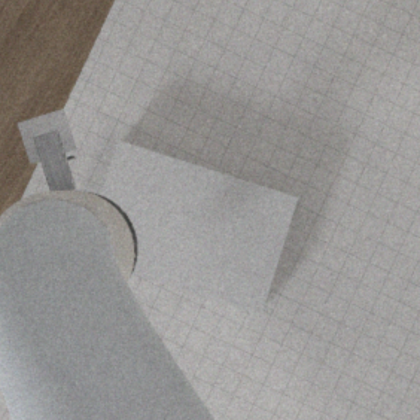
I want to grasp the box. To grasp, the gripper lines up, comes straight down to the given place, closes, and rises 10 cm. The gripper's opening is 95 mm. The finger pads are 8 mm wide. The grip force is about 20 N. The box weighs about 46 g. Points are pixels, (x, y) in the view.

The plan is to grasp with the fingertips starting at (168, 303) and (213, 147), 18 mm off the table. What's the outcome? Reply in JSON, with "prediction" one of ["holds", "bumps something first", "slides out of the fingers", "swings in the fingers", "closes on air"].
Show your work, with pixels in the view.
Way in: clear.
The fingers overlap it by 5 mm from their tips.
Width at the pads: 71 mm
Once gripped, the pads press on it head-on.
Weight: about 46 g
Center of mass: (190, 227), 1 mm horizontally from the middle of where it's gripped
The pads can hold that.
Answer: {"prediction": "holds"}
